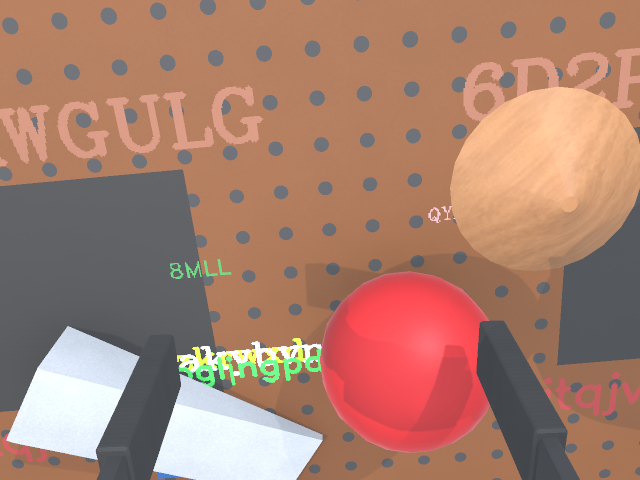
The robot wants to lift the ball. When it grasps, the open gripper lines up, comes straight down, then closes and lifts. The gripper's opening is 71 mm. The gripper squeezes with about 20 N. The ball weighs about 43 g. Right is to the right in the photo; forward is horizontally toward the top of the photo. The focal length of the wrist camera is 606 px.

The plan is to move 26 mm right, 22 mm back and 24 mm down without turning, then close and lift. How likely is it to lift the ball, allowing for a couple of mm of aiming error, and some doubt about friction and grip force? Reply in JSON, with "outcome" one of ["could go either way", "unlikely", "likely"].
{"outcome": "likely"}

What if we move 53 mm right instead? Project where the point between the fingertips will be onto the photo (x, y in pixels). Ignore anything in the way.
(550, 352)

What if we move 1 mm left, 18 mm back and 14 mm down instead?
(323, 381)

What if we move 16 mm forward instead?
(327, 292)

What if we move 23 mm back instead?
(327, 431)

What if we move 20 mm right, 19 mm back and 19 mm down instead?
(397, 375)

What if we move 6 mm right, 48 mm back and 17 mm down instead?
(344, 461)

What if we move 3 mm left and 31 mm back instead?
(315, 458)
